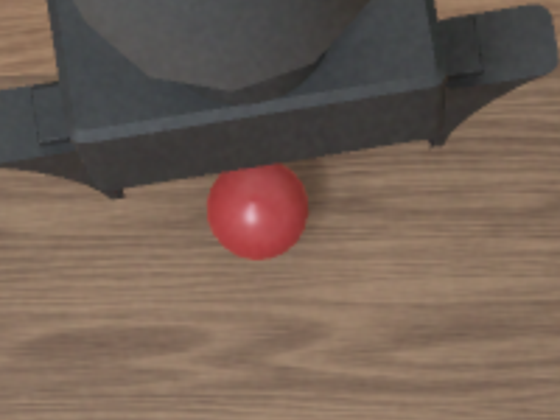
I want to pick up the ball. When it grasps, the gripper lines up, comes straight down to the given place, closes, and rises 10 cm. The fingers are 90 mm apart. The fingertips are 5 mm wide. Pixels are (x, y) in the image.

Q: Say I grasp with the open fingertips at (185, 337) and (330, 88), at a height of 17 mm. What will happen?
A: It's held firmly, and lifts cleanly.
